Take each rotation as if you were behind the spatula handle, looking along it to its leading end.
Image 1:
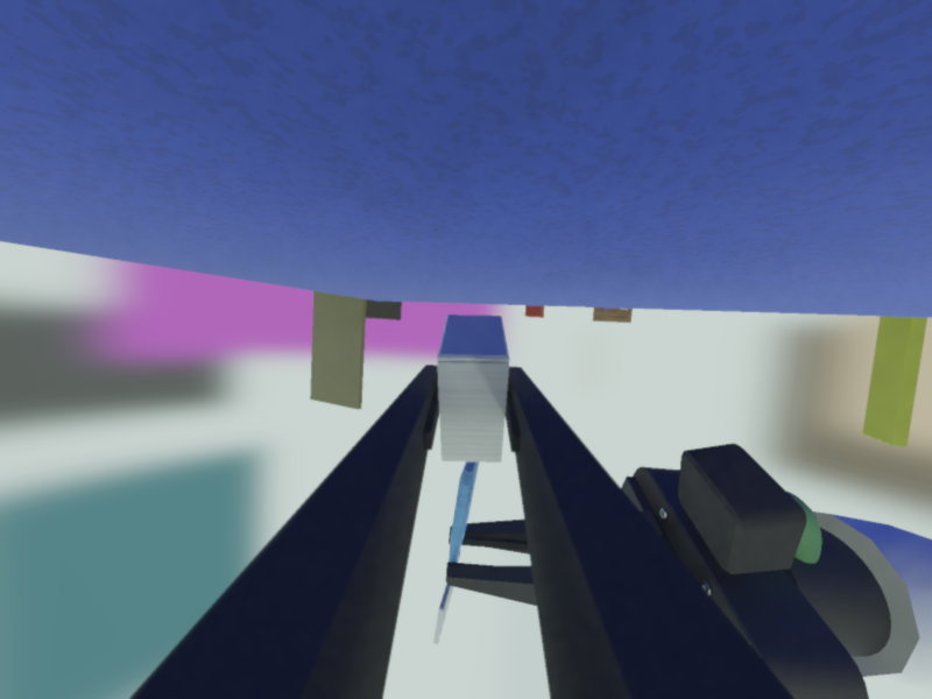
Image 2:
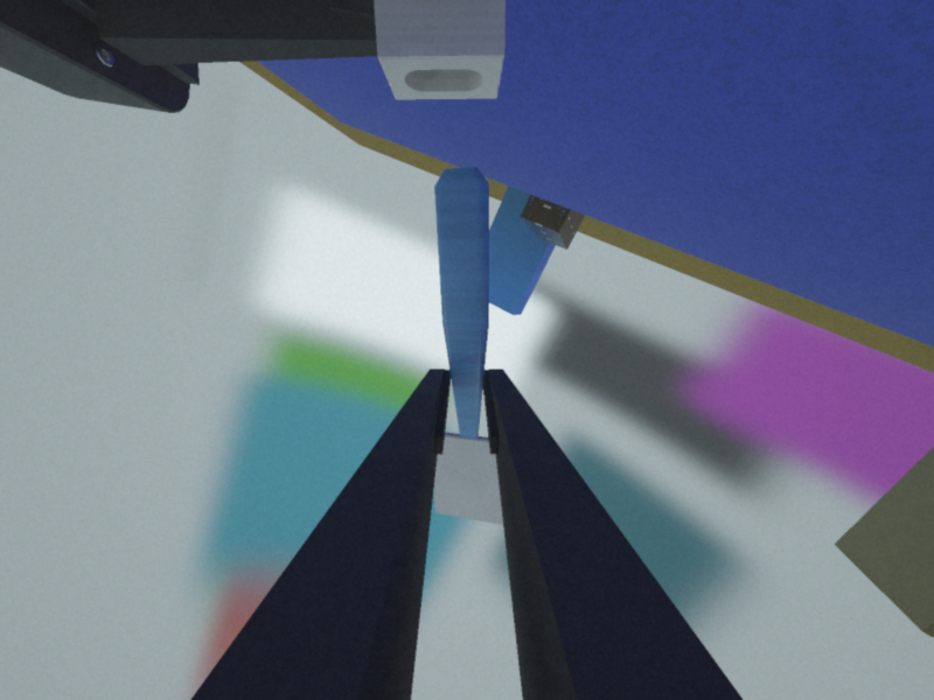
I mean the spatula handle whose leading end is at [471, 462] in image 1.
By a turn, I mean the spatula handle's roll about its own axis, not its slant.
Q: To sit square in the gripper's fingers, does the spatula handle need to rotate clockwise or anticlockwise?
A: clockwise
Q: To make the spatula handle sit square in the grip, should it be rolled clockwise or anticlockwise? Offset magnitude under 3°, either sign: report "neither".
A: clockwise
